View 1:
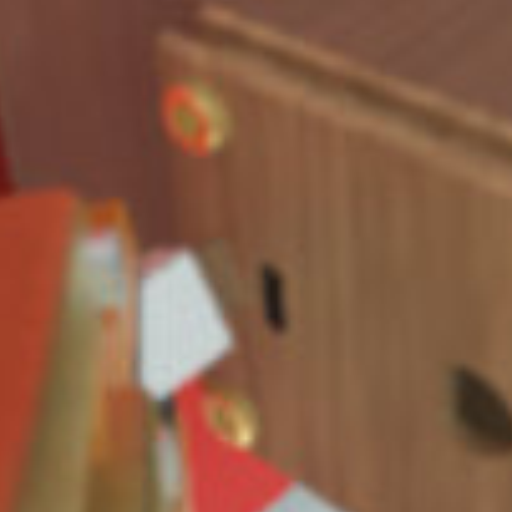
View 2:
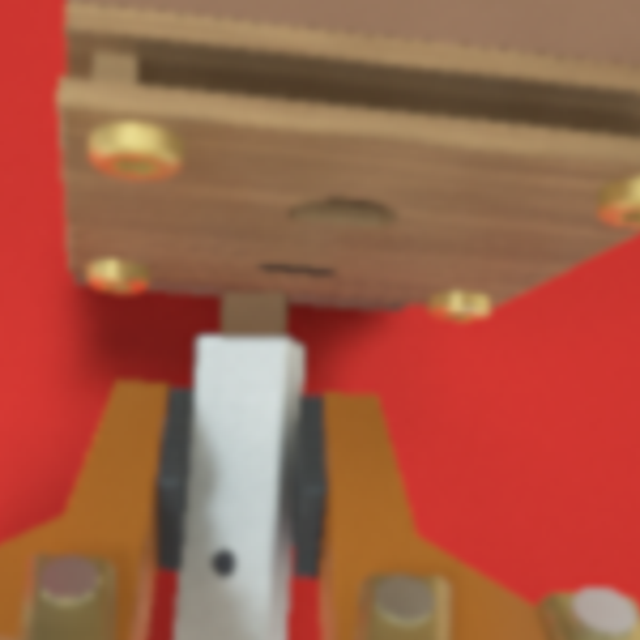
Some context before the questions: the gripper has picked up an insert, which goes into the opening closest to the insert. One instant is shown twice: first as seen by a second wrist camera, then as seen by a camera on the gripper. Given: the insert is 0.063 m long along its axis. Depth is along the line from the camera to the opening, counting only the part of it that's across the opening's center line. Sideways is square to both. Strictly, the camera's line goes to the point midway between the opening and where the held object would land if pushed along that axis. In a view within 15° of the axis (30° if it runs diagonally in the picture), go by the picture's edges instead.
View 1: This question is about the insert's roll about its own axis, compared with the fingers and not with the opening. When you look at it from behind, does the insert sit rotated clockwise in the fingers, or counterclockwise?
counterclockwise

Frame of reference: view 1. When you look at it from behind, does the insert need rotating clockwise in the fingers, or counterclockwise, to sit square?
clockwise

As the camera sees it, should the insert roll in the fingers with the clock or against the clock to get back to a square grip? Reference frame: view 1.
with the clock

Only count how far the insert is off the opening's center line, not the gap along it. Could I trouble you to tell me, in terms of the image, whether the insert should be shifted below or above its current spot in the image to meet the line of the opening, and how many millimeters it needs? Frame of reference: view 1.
Below, 4.4 mm

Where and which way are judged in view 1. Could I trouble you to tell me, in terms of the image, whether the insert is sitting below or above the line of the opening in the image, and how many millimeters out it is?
Above, 4.4 mm

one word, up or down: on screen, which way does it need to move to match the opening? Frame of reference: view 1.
down

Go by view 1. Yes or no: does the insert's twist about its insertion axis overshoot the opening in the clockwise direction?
No
